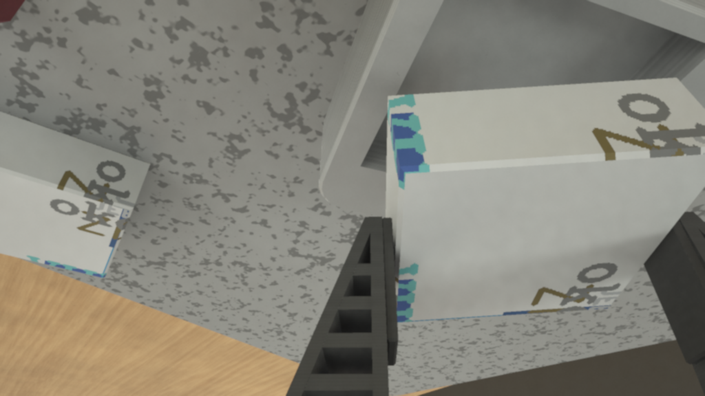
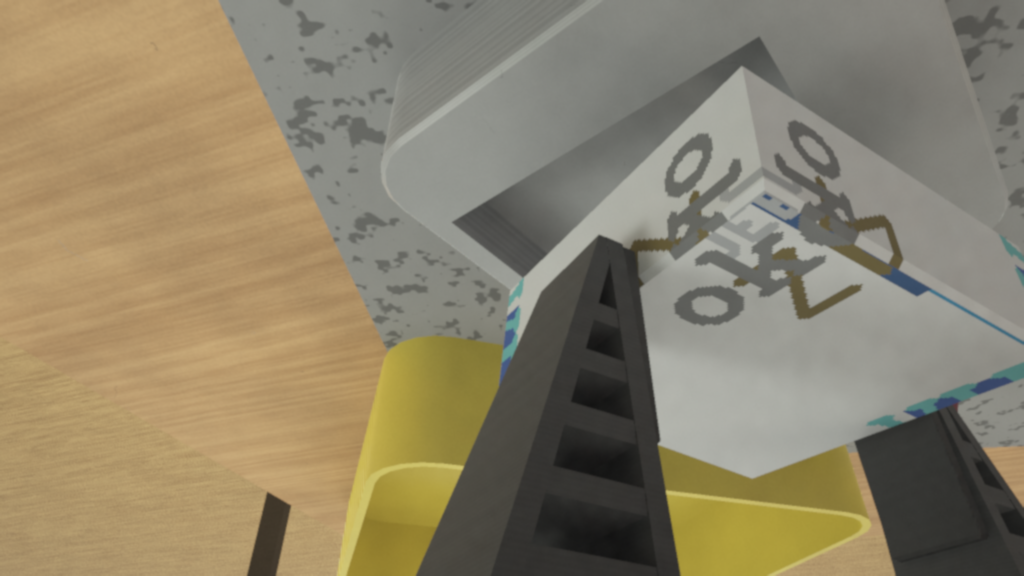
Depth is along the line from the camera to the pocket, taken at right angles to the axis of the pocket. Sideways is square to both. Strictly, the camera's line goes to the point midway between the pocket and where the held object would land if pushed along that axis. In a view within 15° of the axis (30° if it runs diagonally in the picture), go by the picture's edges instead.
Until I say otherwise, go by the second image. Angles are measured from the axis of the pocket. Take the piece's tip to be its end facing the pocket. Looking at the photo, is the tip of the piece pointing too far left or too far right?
It's pointing too far right.
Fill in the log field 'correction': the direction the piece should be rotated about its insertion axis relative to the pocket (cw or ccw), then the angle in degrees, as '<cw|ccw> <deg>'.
cw 20
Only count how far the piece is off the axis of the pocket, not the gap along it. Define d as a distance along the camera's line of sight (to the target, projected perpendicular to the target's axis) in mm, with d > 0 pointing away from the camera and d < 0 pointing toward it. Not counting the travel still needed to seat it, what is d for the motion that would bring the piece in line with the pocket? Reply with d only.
3.9
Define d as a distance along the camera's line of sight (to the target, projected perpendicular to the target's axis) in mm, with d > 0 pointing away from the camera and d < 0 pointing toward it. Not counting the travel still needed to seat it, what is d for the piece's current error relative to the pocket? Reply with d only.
-3.9
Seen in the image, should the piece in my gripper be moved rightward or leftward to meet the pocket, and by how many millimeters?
Leftward, 9.9 mm
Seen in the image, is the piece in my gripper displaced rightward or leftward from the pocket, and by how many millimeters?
Rightward, 9.9 mm
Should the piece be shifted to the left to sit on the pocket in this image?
Yes
